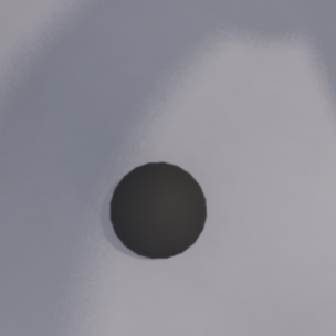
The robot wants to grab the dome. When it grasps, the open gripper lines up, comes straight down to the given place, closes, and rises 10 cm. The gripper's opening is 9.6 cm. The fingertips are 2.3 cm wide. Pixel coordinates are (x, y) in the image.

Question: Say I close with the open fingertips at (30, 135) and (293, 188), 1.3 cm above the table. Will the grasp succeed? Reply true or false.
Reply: false
